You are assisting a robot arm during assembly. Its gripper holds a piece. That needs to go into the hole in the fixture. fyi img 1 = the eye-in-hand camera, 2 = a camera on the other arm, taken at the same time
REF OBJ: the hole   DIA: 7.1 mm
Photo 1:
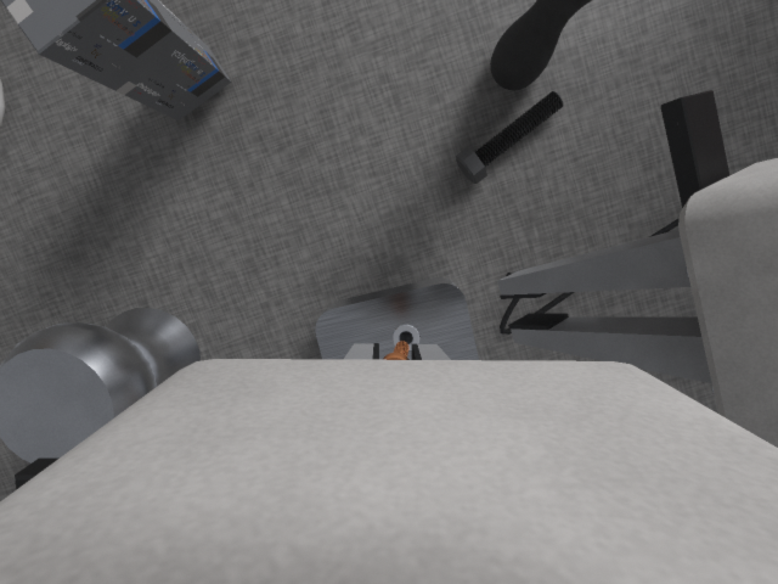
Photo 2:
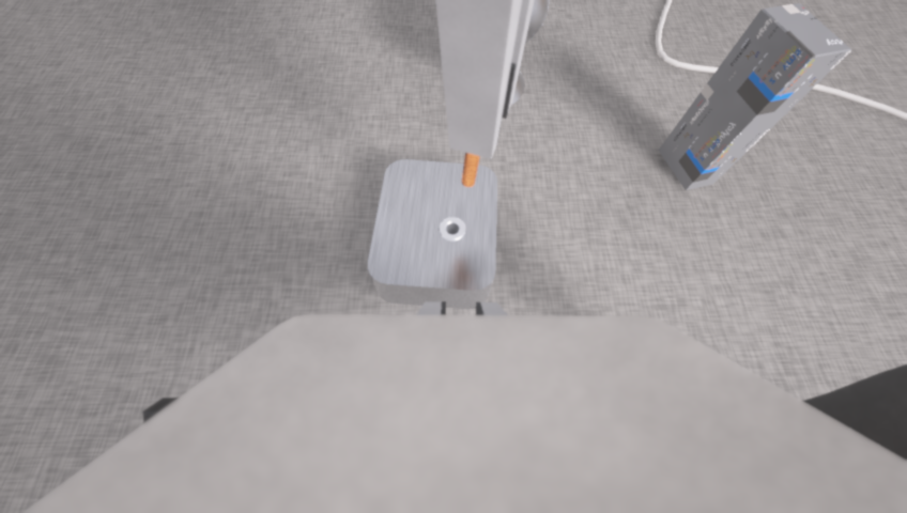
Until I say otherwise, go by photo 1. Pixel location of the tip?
[402, 347]
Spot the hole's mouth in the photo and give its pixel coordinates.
[406, 338]
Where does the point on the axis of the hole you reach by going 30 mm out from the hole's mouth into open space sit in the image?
[406, 355]
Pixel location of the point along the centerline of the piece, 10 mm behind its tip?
[400, 353]
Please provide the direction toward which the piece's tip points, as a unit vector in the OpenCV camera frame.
[0.10, -0.11, 0.99]
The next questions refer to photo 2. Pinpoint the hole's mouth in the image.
[452, 228]
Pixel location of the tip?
[468, 182]
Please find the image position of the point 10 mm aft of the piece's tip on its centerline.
[470, 165]
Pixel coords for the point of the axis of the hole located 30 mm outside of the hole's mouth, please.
[454, 193]
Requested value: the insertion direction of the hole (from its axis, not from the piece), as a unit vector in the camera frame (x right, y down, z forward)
[-0.03, 0.45, 0.89]
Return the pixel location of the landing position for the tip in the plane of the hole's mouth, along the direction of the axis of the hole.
[463, 227]
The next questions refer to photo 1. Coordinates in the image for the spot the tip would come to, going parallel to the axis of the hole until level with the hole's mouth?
[402, 328]
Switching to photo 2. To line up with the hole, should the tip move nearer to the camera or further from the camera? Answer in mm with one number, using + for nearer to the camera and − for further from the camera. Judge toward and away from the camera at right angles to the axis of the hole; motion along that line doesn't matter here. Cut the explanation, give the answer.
0.7
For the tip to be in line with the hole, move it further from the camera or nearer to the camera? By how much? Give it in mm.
0.7 mm nearer
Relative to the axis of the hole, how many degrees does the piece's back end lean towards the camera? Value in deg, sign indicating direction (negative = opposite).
-4
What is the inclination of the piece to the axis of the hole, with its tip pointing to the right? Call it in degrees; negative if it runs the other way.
-3
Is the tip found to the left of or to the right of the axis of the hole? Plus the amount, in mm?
5.6 mm right
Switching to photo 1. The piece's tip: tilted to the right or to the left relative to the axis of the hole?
right
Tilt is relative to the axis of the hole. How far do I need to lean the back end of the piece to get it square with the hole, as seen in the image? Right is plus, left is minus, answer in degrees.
4°
